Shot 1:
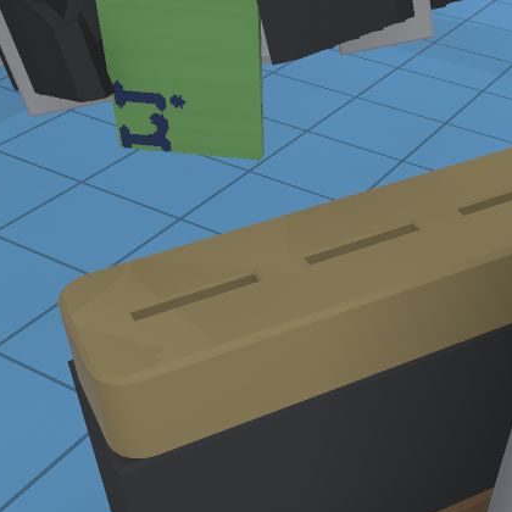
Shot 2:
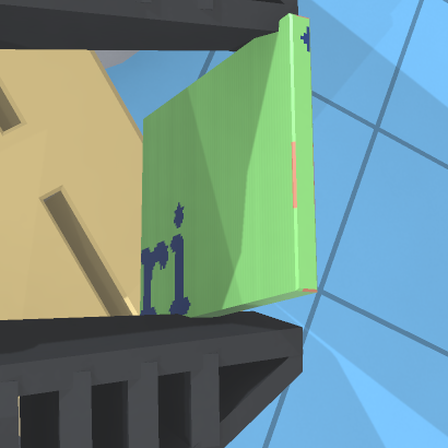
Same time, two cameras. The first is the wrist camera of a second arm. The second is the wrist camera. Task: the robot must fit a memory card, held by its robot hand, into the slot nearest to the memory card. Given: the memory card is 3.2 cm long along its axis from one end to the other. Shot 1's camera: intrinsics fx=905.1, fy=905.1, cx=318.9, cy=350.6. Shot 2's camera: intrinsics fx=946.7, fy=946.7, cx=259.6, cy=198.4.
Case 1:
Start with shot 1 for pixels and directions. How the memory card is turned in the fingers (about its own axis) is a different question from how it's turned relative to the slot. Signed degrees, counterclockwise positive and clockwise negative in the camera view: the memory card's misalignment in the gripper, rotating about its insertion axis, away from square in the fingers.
-8°
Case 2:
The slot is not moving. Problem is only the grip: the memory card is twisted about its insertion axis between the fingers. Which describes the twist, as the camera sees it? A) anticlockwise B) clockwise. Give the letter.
B
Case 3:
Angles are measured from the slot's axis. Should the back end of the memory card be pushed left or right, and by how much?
Left, 2°
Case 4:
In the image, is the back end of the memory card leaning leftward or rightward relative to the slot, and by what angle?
Rightward, 2°
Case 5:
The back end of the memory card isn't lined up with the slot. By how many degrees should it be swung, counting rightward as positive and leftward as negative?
-2°
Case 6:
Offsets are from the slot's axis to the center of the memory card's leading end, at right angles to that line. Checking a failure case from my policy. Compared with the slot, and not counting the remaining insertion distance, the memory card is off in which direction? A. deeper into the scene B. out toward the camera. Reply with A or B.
A
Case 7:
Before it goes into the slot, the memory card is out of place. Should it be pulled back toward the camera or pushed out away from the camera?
Pulled back
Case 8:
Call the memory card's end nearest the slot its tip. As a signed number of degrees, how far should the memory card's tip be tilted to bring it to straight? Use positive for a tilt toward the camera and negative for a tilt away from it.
+6°
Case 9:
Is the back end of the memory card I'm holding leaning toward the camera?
Yes.
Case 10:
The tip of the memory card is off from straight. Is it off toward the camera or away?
away
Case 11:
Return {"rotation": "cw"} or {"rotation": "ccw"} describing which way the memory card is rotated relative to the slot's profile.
{"rotation": "cw"}
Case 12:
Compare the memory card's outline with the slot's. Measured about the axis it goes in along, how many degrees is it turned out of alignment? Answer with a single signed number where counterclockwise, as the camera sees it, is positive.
-34 degrees
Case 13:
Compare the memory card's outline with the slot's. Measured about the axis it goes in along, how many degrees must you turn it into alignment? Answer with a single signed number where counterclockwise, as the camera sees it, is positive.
+34 degrees
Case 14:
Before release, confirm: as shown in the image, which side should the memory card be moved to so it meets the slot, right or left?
Left
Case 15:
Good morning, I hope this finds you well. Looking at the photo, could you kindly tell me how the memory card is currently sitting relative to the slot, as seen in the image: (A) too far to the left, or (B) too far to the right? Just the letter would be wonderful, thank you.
B
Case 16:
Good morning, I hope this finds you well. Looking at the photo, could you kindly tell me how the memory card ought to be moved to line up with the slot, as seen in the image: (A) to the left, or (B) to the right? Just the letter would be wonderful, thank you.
A
